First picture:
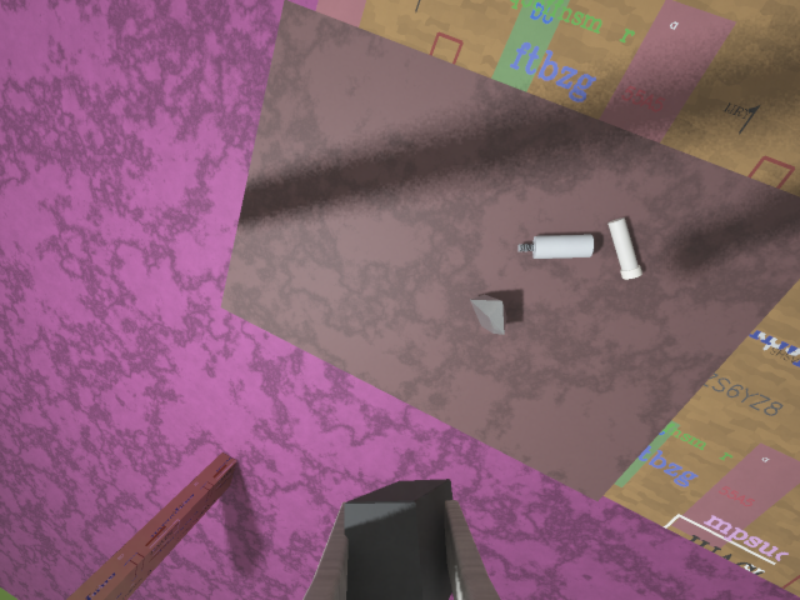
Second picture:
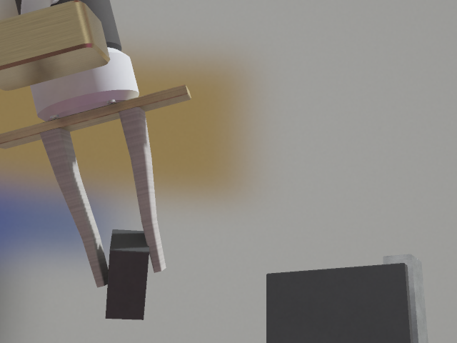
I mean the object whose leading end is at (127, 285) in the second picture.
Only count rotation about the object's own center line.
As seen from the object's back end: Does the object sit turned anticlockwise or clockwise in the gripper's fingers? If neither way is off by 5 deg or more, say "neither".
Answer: Anticlockwise
